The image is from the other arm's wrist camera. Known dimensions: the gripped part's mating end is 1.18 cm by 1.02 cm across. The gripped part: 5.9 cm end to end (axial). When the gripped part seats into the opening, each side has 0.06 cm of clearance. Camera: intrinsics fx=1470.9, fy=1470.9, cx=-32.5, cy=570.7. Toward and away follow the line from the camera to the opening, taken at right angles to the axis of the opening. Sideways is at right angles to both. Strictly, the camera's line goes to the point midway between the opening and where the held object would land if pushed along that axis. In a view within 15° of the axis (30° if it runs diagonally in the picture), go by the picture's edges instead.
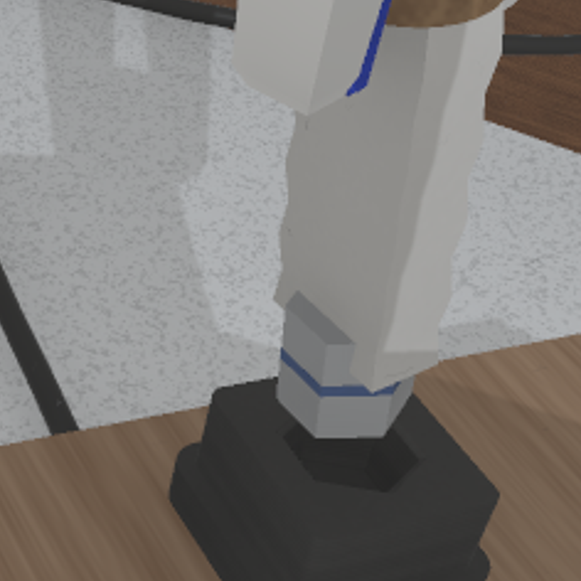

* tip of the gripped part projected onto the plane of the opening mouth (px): (320, 467)

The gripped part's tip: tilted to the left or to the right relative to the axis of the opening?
right
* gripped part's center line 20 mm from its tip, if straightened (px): (406, 205)

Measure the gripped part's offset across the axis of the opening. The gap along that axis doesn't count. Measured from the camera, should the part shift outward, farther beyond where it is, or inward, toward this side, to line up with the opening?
Outward

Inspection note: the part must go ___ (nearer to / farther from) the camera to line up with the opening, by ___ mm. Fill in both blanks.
Farther from, 5 mm
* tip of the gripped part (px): (342, 399)

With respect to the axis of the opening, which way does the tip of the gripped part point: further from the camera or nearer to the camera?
further
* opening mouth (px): (352, 443)

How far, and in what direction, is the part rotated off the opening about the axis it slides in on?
6 degrees counterclockwise

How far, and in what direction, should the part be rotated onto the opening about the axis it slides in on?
6 degrees clockwise
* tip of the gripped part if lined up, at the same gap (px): (375, 375)

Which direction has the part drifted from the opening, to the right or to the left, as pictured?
It has drifted to the left.
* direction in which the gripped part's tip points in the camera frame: [0.09, 0.65, 0.75]
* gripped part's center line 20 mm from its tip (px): (370, 213)
